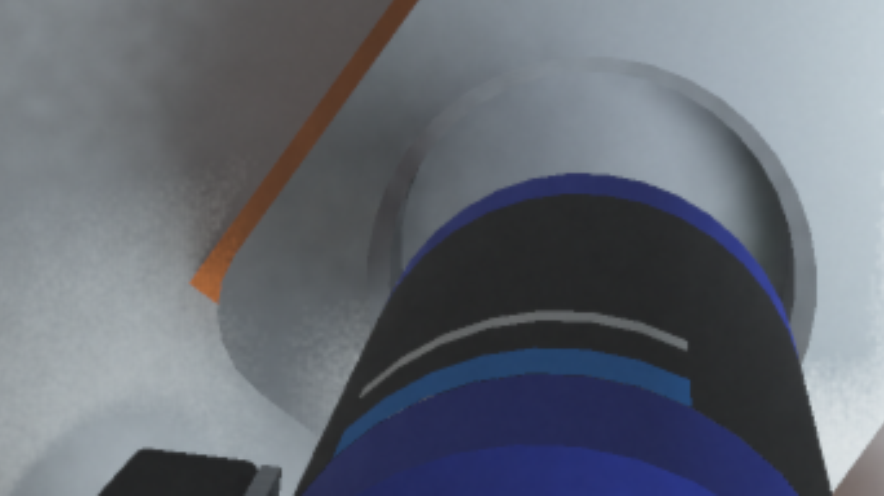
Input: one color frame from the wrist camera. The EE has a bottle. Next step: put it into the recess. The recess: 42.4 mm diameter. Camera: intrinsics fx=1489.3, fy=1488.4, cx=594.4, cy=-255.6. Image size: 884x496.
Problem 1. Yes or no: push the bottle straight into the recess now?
Yes. It's lined up and straight, so slide it straight in.
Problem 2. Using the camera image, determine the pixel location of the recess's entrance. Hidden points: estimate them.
(590, 281)
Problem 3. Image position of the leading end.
(585, 378)
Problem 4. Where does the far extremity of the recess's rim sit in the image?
(569, 486)
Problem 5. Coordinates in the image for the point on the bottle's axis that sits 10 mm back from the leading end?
(579, 430)
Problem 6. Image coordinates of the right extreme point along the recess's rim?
(795, 305)
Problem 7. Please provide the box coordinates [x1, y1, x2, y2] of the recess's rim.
[386, 76, 796, 487]
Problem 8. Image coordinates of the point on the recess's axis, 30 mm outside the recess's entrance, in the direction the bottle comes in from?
(576, 410)
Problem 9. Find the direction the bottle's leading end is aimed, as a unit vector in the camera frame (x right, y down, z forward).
[0.04, 0.00, 1.00]
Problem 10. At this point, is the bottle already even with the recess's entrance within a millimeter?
No
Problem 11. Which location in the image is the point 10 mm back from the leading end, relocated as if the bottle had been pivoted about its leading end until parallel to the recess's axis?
(580, 430)
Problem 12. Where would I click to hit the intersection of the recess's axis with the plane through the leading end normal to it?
(580, 378)
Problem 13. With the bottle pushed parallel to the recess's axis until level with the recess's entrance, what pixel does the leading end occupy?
(594, 281)
